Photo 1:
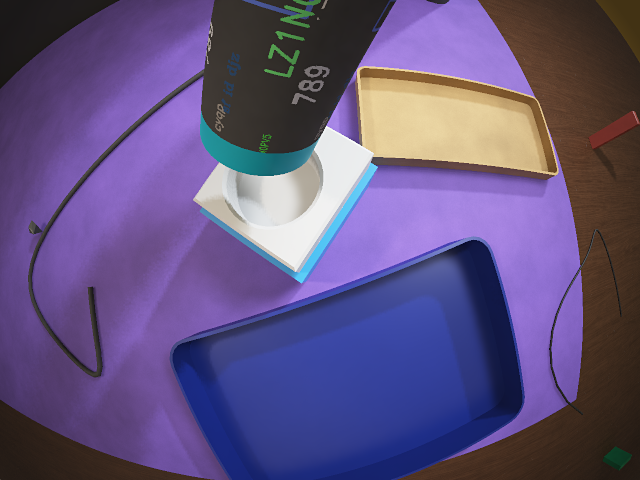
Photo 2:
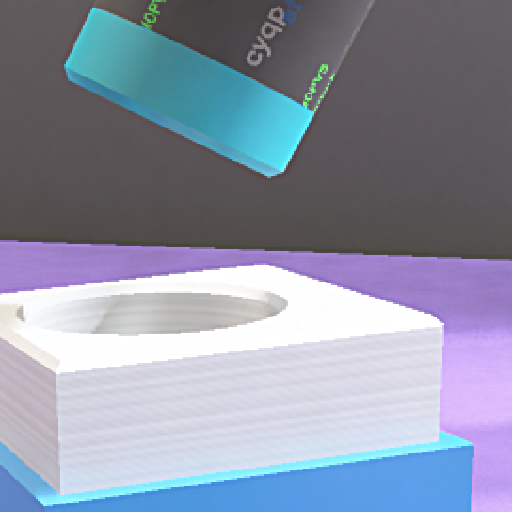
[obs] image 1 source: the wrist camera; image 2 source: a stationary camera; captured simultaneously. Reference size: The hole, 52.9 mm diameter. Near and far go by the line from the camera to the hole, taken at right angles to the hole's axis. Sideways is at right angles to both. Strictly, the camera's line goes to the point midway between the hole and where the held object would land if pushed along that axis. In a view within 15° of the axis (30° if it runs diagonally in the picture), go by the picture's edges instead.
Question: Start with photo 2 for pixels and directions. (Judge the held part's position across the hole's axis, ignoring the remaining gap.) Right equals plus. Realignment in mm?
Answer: -4 mm
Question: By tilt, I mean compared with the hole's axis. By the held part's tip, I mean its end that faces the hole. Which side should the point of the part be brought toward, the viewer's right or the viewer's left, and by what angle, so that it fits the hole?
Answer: The viewer's right, 28°
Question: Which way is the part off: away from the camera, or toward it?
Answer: away
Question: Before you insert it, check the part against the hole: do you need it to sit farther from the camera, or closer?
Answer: Closer
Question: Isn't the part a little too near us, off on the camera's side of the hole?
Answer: No
